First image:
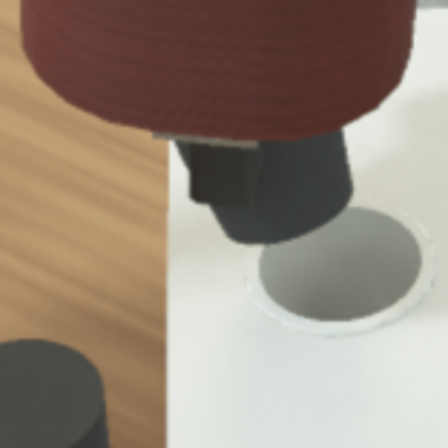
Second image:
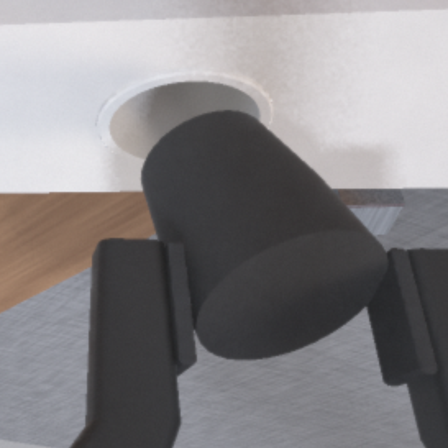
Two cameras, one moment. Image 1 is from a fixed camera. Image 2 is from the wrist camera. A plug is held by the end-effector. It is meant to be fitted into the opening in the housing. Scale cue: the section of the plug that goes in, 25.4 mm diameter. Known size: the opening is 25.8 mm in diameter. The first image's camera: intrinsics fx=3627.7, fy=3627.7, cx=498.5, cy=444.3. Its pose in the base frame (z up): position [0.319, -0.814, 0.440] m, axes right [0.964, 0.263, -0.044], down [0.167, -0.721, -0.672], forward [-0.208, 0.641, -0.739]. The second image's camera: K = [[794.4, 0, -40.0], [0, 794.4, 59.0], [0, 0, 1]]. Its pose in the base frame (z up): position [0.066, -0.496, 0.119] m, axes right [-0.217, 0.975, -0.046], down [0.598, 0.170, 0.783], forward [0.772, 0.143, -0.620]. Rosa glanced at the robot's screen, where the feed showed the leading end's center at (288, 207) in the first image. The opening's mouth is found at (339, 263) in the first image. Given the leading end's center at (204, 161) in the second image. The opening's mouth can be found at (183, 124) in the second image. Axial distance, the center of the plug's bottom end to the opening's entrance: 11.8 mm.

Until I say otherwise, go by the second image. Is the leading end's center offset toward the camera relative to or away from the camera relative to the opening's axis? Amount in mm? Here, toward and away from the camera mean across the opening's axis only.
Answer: toward, 7 mm

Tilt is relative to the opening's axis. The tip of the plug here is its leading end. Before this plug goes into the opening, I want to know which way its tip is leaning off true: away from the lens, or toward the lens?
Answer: Away from the lens

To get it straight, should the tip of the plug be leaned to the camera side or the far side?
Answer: Lean it 10° to the camera side.

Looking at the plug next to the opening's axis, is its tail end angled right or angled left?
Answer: right

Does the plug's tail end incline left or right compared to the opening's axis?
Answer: right

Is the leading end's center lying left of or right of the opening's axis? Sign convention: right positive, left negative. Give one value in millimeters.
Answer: 2

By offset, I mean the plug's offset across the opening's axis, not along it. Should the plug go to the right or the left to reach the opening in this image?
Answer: The left
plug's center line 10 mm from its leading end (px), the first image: (267, 152)
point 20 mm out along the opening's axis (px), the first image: (330, 170)
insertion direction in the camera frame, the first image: [0.04, 0.67, 0.74]
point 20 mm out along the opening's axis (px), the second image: (199, 229)
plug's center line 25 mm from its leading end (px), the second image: (285, 289)
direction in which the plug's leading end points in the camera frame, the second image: [-0.19, -0.59, 0.79]
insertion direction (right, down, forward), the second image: [0.05, -0.78, 0.62]
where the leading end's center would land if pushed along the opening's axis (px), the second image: (194, 101)
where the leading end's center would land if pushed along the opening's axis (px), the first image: (294, 262)
